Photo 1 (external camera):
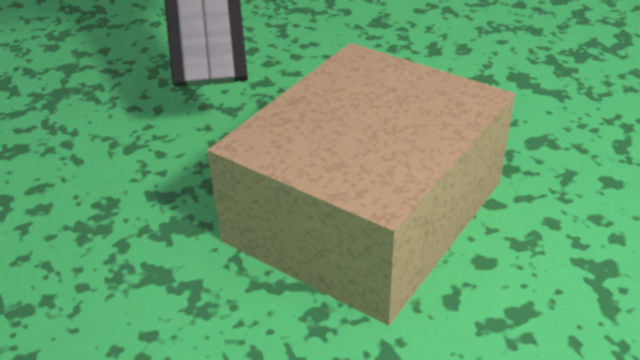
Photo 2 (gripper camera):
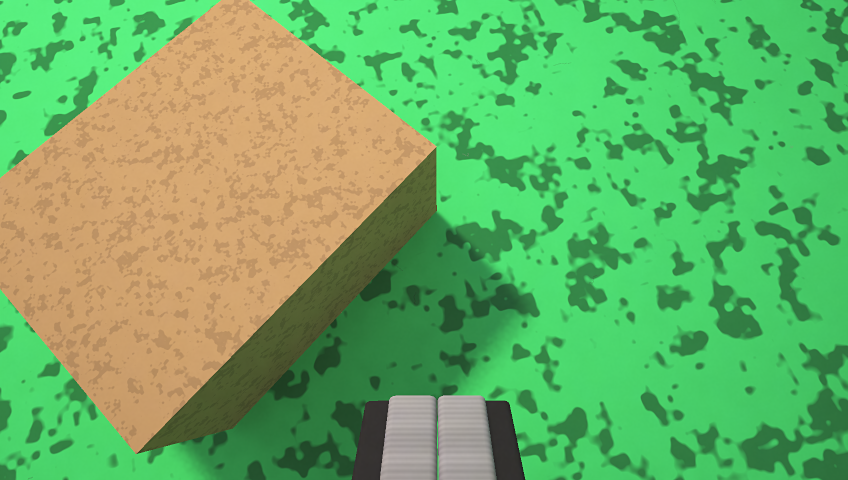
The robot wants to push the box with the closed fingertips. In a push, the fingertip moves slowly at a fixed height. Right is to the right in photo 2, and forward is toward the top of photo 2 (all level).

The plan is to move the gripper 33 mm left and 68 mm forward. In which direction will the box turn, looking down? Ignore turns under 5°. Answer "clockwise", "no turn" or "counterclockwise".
counterclockwise
